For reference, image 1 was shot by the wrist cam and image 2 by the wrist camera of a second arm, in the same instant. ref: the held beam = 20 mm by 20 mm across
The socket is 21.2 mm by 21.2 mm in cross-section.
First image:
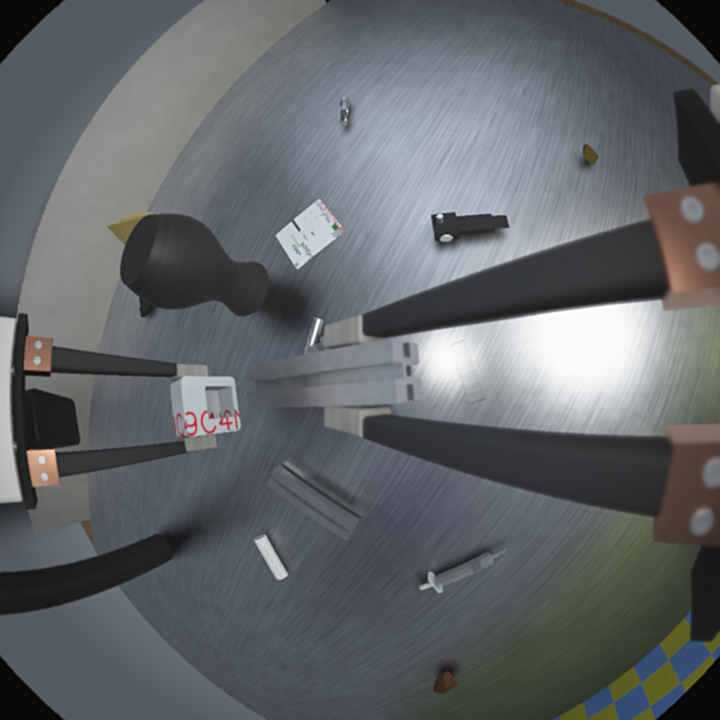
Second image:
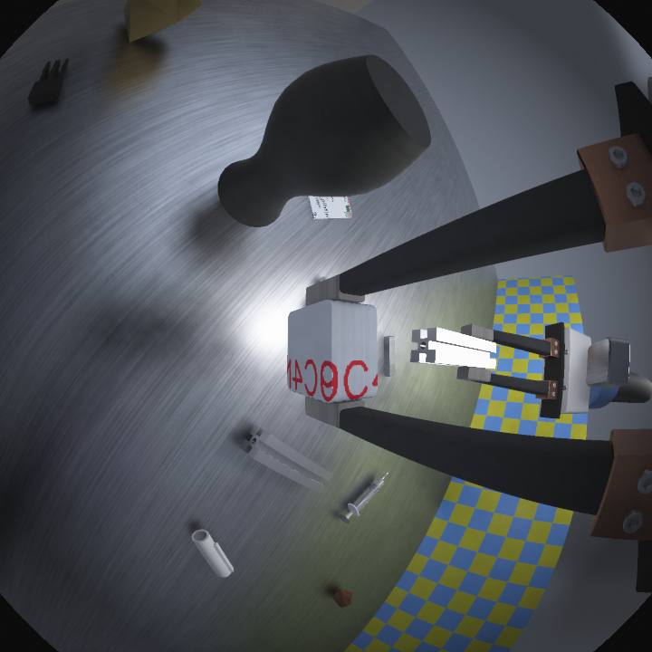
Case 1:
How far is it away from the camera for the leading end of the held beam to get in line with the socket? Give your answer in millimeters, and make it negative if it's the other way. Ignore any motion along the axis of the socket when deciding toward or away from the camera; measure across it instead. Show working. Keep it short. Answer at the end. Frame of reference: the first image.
The first image: tip at (262, 386), socket at (220, 402)
The second image: tip at (423, 345), socket at (340, 348)
Let g be the gap along the axis, d the offset away from the first image's camera, and s the offset downward in the first image
s ≈ -2.3 mm
In the first image it looks 23.2 mm out along the axis: 0.51 g + 0.86 d + 0.01 s = 23.2
In the second image it looks 48.9 mm out along the axis: 0.83 g - 0.54 d - 0.09 s = 48.9
Solving: g = 55.0 mm, d = -5.6 mm
Answer: +5.6
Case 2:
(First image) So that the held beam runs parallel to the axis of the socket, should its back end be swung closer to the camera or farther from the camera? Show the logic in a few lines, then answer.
If it were straight, the held beam would be seen about 39° from end-on
It's seen about 36° from end-on
Its back end leans 39 - 36 = 3° closer to the camera, so its tip points farther from the camera
Answer: farther
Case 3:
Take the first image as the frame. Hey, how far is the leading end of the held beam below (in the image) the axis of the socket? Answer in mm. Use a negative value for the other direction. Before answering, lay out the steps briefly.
Tip at (262, 386), socket at (220, 402)
Gap along the axis ≈ 54.8 mm
Pushed straight in, it lands at (212, 400)
Its miss has a component of 3.6 px up in the image
Scale that way ≈ 1.54 px/mm
Offset = 3.6 / 1.54 = 2.3 mm
Answer: -2.3
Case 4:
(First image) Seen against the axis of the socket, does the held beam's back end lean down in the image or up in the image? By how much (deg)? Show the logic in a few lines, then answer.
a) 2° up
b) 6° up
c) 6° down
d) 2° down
Tip at (262, 386)
50 mm back along its center line: (338, 378)
If it were straight, that would be at (340, 364)
The difference has a component of 13.4 px down in the image
At about 2.54 px/mm, that's 13.4 / 2.54 = 5.3 mm
Its back end leans asin(5.3 / 50) = 6° that way, so its tip points up in the image
Answer: c
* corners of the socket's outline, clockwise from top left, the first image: (204, 386), (231, 385), (235, 416), (208, 419)
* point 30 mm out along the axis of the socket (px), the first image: (245, 395)
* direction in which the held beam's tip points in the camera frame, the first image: [-0.82, 0.12, 0.56]
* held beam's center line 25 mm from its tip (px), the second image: (447, 349)
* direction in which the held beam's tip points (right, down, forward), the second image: [-0.88, -0.16, -0.45]
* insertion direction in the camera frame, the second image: [-0.86, -0.05, -0.50]
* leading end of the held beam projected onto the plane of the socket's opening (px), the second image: (347, 345)
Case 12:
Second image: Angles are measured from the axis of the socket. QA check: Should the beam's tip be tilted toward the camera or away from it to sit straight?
The tip should be tilted 3° toward the camera.
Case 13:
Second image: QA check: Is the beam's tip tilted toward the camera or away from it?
The tip is tilted 3° away from the camera.
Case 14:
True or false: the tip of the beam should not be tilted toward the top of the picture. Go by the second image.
True
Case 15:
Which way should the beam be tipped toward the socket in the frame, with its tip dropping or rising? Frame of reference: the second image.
dropping
